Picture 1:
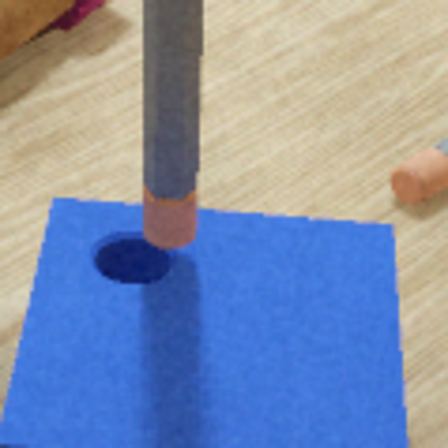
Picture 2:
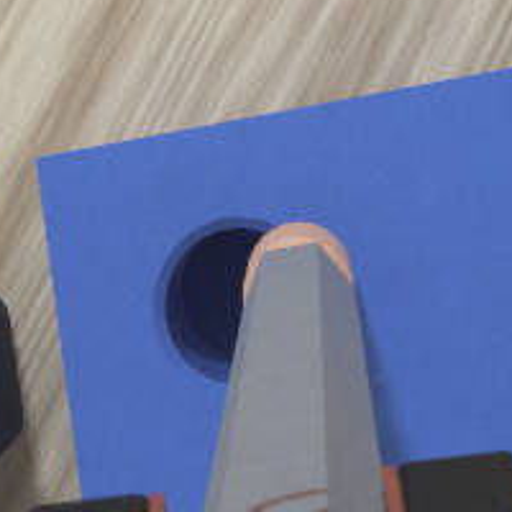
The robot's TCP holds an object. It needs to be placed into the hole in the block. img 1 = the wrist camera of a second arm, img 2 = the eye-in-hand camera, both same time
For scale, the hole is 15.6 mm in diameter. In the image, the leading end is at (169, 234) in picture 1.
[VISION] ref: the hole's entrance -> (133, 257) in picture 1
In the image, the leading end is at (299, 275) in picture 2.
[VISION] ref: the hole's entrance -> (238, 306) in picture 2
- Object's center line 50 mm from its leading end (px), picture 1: (173, 31)
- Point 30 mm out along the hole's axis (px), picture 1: (138, 133)
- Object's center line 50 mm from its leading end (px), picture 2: (296, 375)
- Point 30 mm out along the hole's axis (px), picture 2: (228, 330)
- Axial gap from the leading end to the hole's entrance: 5 mm
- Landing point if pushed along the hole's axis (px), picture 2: (299, 273)
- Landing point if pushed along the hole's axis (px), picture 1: (168, 253)
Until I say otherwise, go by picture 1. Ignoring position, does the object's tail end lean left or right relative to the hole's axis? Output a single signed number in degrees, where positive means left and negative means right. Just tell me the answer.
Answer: 2
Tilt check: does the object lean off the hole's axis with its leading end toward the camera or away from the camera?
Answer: Away
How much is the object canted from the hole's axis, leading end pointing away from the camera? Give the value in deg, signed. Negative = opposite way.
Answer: 5
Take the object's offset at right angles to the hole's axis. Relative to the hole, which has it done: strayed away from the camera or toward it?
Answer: away
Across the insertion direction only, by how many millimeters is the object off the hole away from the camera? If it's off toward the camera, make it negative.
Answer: +2 mm
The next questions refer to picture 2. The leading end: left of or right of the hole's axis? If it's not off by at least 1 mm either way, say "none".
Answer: Right
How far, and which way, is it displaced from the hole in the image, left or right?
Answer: 6 mm right
